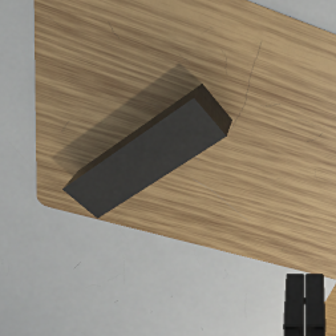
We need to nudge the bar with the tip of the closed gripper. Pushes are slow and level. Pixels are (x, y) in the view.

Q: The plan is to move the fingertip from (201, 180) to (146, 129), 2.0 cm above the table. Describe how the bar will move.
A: It slides, and turns counterclockwise by about 35° (seen from above).
